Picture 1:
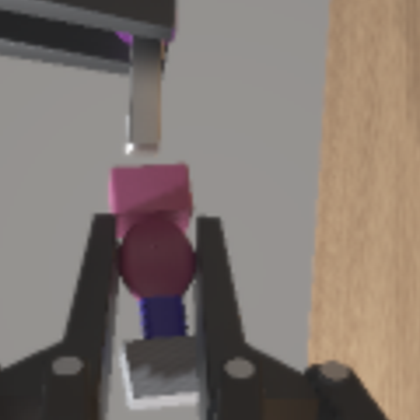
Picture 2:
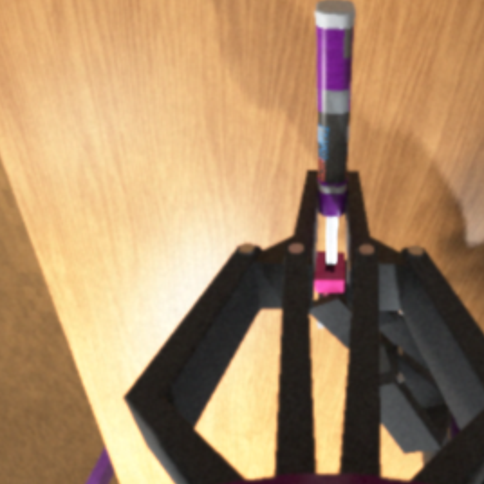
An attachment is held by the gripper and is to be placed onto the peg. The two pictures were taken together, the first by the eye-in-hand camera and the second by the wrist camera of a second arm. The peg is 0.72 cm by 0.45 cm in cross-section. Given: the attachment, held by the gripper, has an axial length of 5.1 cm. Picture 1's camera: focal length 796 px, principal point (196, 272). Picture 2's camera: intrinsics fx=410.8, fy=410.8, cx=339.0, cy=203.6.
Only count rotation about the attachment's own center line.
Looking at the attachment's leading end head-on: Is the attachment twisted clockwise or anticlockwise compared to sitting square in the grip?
Anticlockwise
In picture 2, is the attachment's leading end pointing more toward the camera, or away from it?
Toward
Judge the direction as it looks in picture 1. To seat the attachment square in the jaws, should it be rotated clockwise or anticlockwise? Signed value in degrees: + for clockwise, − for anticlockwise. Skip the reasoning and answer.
-5
